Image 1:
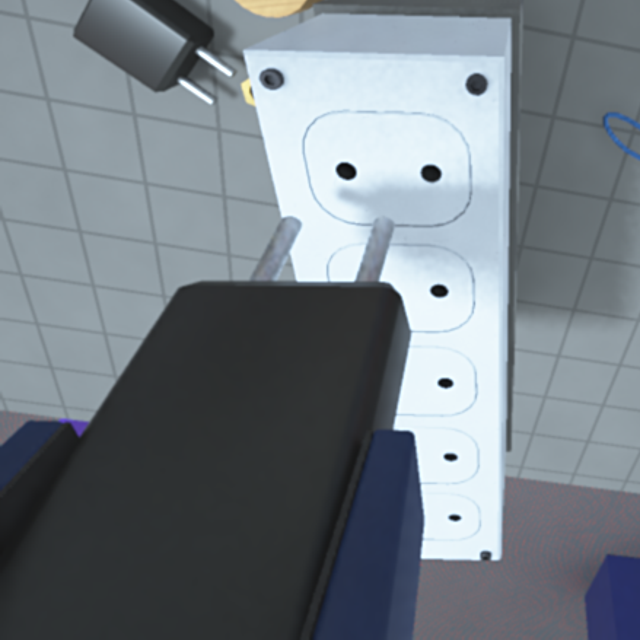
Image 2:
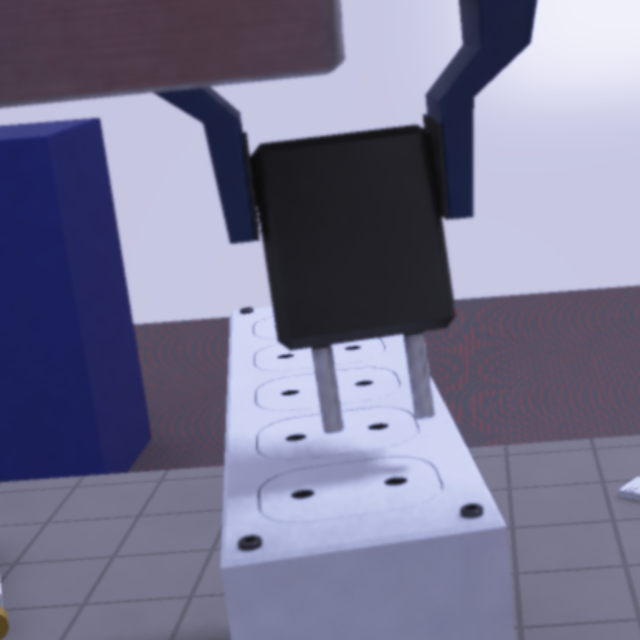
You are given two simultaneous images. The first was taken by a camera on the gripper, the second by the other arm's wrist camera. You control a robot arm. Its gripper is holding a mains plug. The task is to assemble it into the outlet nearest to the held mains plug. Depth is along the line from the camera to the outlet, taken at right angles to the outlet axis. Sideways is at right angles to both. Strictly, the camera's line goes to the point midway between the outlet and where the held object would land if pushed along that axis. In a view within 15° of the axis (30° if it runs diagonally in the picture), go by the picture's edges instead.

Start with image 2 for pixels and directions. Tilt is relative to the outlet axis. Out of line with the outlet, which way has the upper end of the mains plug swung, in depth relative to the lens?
Away from the lens
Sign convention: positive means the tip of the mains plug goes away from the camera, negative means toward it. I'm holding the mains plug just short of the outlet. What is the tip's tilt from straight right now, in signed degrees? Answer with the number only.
-14
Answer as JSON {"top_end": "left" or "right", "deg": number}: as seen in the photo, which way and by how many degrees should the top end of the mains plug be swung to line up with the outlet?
{"top_end": "right", "deg": 2}
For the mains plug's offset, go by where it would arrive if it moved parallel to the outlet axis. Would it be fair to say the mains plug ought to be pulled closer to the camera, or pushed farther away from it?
pulled
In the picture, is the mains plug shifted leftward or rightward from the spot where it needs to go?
It's shifted rightward.
